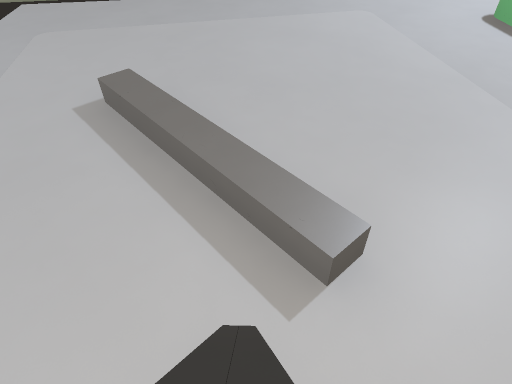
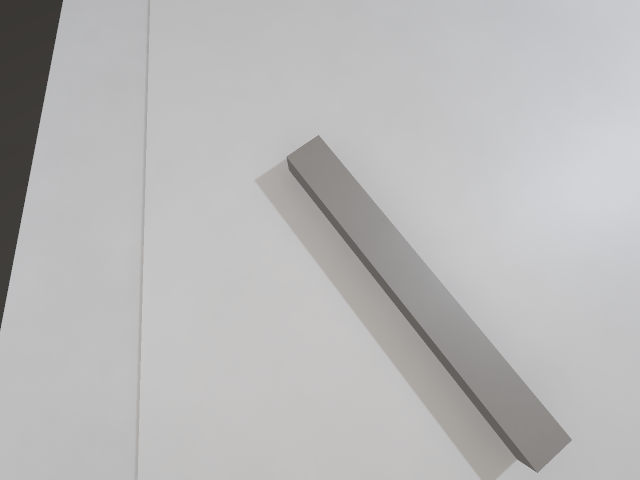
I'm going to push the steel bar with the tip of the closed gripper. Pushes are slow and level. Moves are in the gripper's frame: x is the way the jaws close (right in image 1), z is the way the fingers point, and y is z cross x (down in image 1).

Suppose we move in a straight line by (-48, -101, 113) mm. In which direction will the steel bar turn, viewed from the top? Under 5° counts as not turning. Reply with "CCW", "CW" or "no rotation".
no rotation

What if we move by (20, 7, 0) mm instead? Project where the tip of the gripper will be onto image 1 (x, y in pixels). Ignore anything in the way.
(290, 350)

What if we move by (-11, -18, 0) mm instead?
(209, 283)
